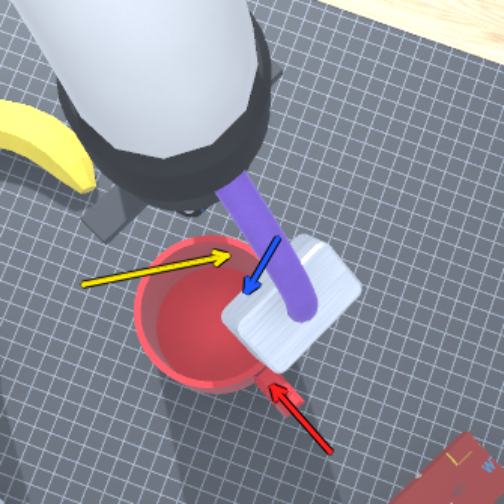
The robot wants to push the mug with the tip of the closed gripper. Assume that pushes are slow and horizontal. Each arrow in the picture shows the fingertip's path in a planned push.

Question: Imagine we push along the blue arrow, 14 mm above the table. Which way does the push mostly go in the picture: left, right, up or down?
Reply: down

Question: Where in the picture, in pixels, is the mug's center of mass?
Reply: (221, 328)

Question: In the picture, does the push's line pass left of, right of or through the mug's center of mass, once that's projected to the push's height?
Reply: Through it

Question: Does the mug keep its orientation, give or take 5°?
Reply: Yes
